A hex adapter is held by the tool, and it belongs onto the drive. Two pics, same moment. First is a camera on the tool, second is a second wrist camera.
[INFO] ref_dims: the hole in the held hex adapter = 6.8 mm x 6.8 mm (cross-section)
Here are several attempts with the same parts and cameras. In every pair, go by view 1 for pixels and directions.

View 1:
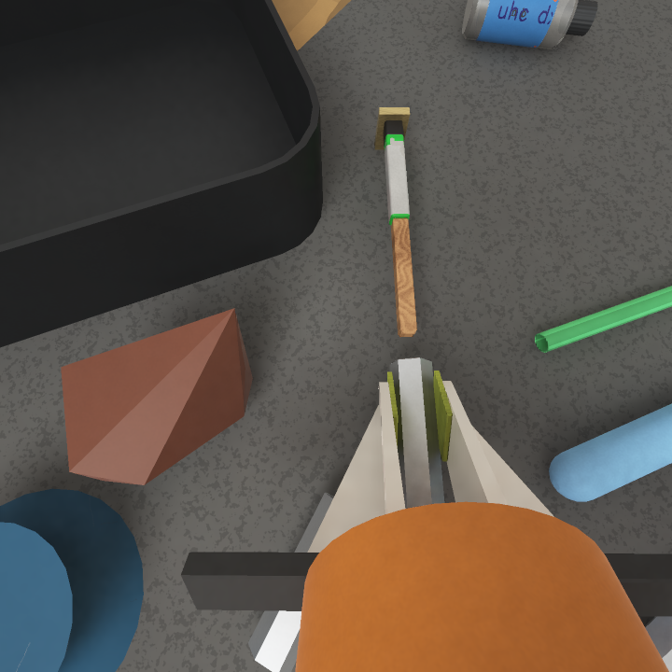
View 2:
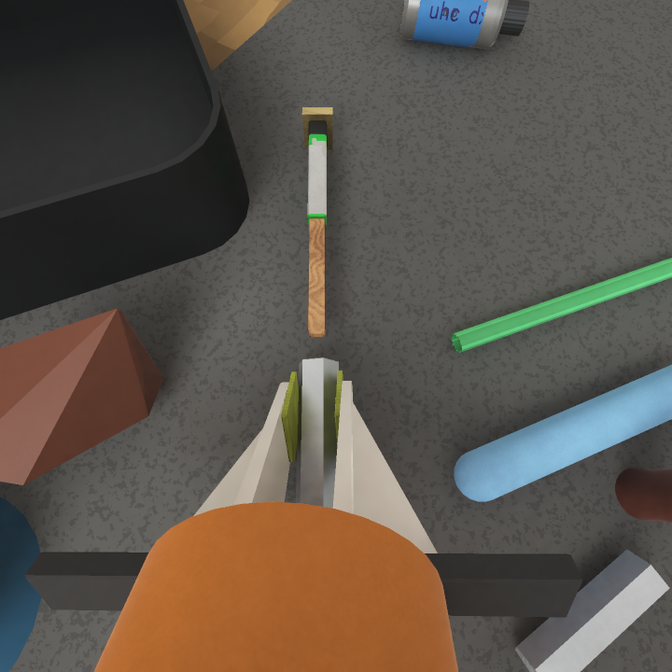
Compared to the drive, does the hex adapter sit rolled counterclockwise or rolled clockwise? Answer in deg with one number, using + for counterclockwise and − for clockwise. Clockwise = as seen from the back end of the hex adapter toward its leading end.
-15
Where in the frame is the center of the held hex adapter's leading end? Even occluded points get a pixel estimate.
[410, 362]
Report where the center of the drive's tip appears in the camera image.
[407, 335]
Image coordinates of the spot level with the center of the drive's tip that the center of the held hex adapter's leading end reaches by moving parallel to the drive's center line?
[408, 336]

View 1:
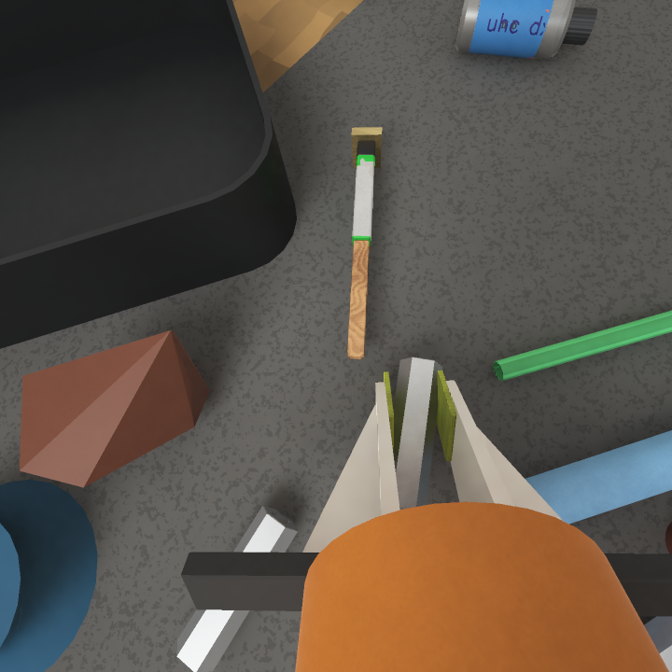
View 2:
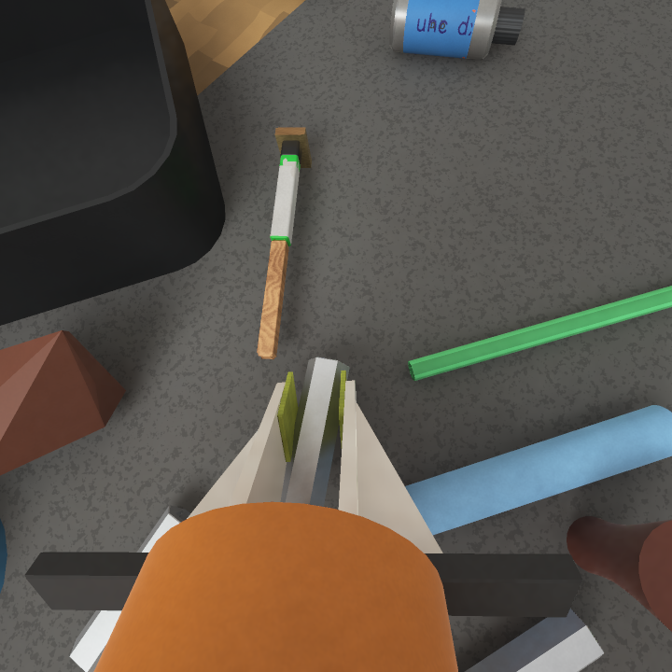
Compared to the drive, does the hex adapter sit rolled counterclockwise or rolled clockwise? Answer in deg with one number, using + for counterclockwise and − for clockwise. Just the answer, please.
31
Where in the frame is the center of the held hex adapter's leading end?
[421, 362]
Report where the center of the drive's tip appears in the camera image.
[355, 357]
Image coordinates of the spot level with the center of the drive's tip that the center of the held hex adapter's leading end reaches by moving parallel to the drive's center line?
[421, 358]

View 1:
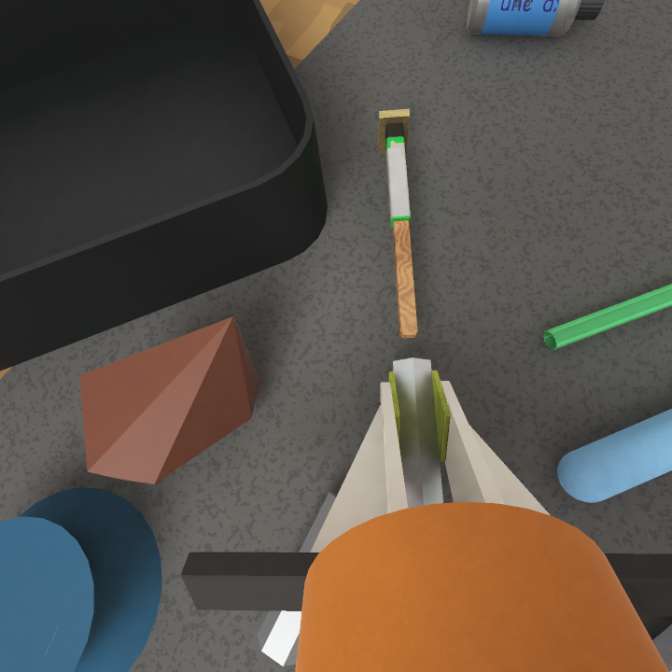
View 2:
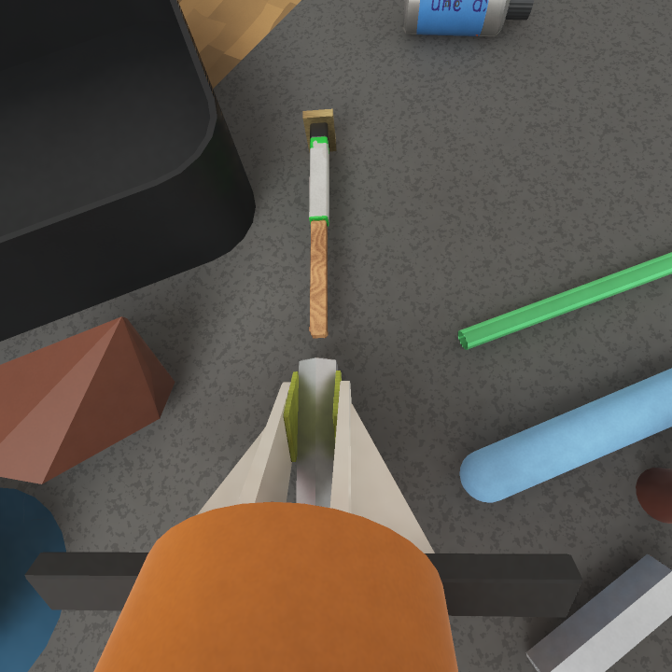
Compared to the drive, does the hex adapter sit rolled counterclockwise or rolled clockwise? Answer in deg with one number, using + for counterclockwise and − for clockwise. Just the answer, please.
0
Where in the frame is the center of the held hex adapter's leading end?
[410, 362]
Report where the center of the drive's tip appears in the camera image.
[408, 336]
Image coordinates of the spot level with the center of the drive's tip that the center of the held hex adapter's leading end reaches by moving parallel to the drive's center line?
[408, 336]

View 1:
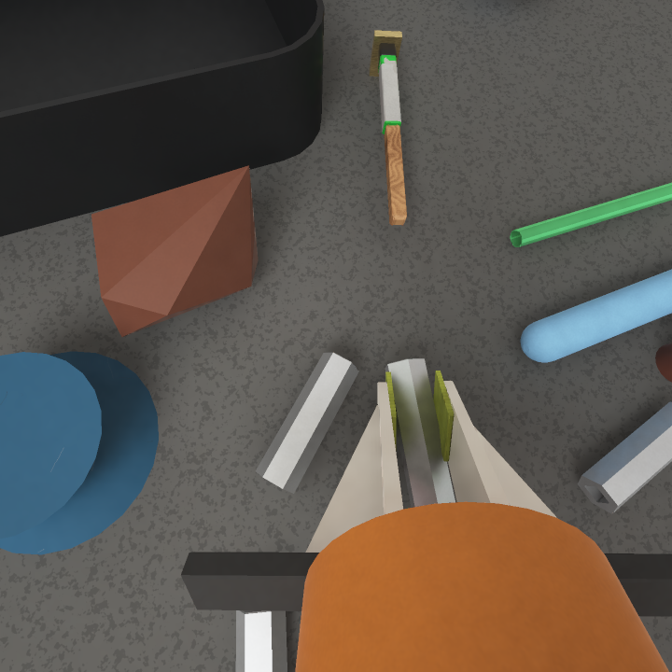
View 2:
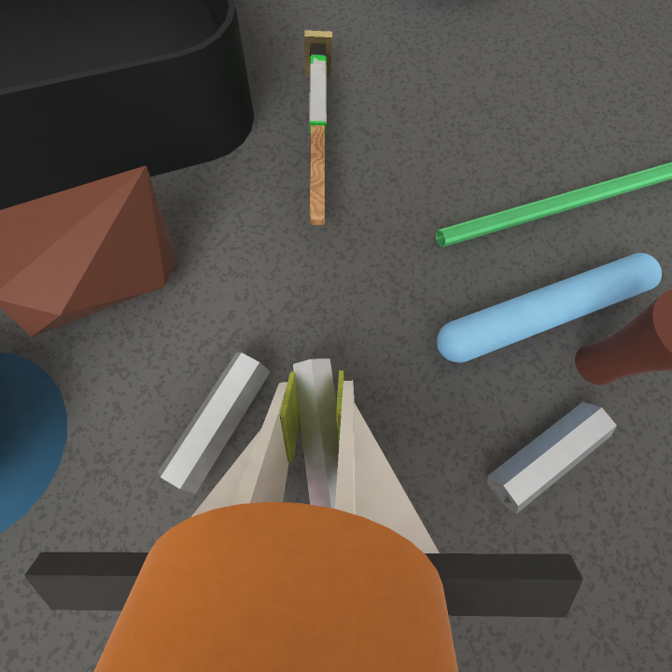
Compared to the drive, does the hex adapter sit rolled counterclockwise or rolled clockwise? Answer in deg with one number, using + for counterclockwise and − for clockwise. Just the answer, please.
3
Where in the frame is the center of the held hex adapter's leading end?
[404, 363]
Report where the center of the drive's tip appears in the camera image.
[398, 222]
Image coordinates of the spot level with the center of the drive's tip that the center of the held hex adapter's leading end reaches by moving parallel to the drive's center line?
[394, 221]
